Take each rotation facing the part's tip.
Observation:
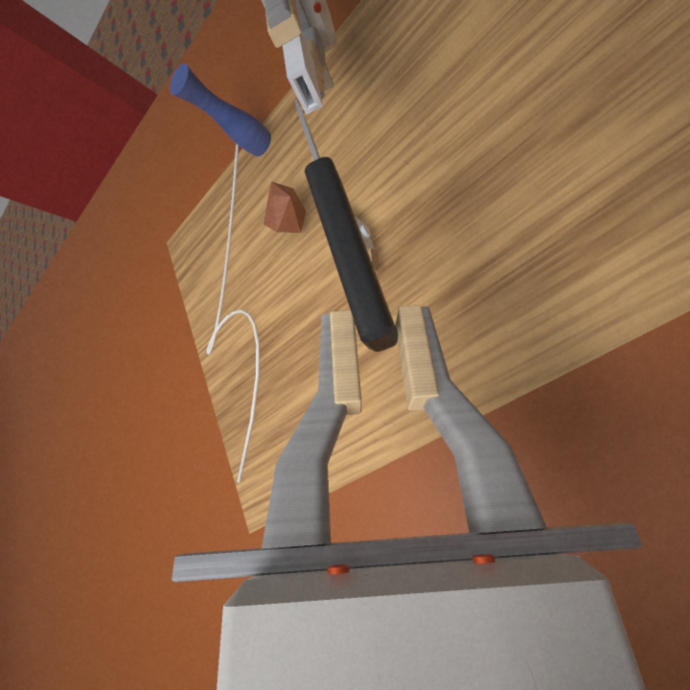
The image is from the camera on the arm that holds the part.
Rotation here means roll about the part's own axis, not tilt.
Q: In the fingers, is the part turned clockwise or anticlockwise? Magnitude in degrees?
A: Clockwise, 15 degrees
